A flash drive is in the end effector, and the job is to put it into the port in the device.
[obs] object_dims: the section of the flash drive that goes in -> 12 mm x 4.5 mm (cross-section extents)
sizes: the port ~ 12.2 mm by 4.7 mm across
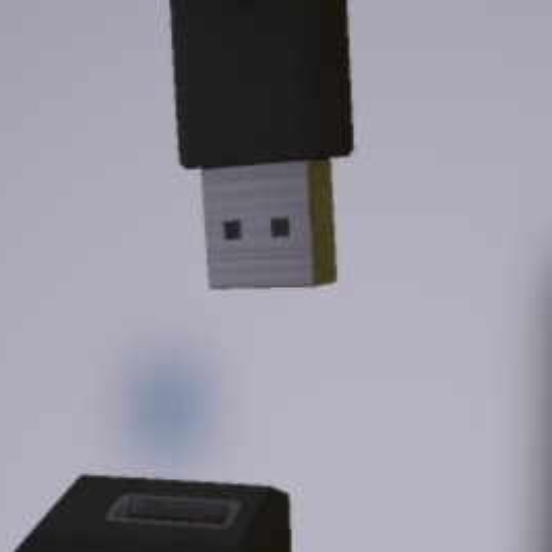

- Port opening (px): [173, 511]
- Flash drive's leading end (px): [272, 285]
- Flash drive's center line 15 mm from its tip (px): [263, 131]
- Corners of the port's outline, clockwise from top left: [126, 497], [235, 504], [222, 525], [111, 517]
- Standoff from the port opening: 23.5 mm
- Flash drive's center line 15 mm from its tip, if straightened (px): [268, 131]
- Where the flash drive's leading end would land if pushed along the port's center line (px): [280, 503]
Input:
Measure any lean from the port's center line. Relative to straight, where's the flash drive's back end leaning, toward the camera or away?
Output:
It's leaning away from the camera.
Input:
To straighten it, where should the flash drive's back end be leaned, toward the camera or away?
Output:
It should be leaned toward the camera.
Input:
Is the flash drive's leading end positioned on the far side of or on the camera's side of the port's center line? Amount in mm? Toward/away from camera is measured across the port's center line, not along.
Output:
0.0 mm
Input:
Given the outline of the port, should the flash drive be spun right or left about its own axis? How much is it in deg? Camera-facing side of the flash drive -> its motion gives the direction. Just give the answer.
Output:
17.1° right
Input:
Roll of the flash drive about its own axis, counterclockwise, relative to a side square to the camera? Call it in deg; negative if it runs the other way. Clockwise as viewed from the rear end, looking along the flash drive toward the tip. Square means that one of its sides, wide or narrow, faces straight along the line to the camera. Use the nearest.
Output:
-31.9
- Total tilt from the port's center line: 10.5°
